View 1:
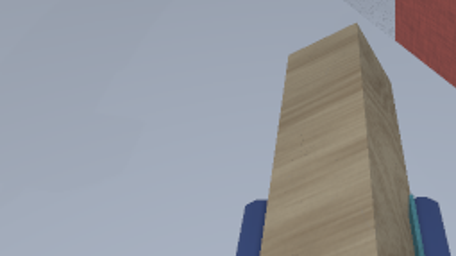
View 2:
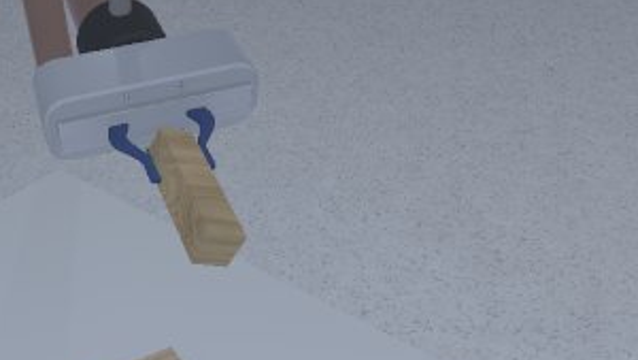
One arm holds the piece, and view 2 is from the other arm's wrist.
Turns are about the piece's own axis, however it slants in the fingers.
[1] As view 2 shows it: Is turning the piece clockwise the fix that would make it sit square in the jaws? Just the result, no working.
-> No
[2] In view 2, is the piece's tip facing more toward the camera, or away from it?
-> Toward
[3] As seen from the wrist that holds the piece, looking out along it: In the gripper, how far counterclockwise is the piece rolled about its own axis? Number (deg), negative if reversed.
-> 27
